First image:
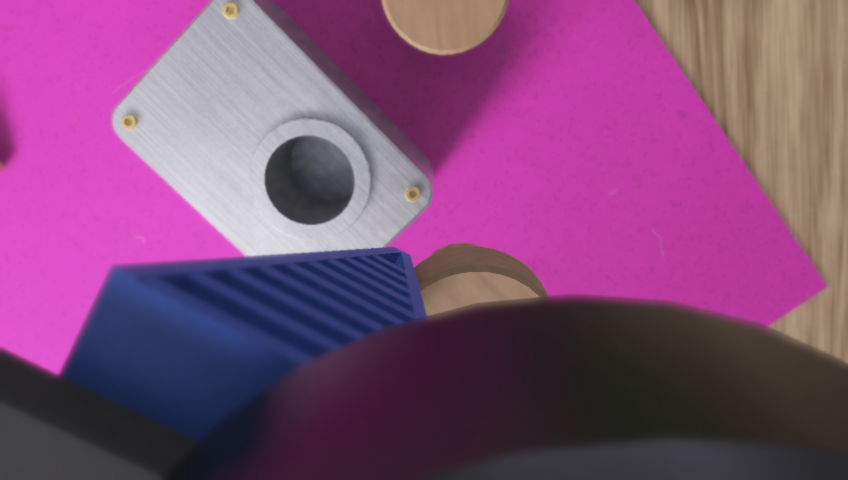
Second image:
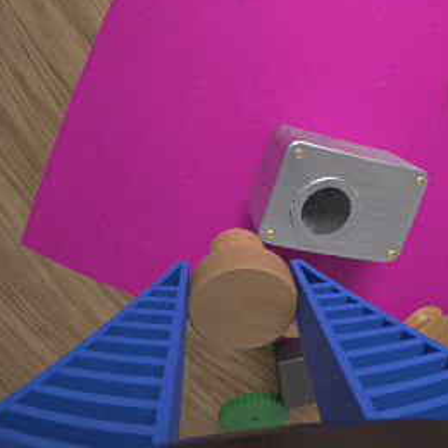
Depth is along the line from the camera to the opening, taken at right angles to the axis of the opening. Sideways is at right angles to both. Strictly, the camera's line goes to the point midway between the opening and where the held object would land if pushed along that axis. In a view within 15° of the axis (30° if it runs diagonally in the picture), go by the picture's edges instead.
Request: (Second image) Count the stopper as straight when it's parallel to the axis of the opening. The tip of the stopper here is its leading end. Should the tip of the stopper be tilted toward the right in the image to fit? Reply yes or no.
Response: no
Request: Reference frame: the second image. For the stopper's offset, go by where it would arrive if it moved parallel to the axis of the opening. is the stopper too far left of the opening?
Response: yes
